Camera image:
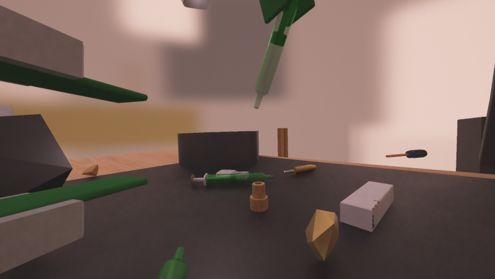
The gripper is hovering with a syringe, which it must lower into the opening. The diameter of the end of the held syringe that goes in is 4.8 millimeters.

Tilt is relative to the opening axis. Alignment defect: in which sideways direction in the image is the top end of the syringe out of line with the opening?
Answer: Right

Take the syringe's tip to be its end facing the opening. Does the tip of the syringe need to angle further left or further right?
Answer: Further right
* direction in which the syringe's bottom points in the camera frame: [-0.29, 0.89, 0.34]
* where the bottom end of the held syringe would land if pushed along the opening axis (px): (258, 185)
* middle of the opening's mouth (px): (258, 183)
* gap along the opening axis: 58.8 mm
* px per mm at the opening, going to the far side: 0.4

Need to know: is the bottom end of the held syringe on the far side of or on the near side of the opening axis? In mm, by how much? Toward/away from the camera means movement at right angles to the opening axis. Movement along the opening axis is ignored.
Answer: Can't tell exactly from this view: probably between 12.0 mm to the near side and 0.0 mm. I'd look again from closer, or from another side.
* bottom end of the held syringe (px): (256, 107)

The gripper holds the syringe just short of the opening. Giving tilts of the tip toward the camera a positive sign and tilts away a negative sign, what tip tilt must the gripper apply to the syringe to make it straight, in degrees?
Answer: +17°
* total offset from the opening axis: 5.2 mm
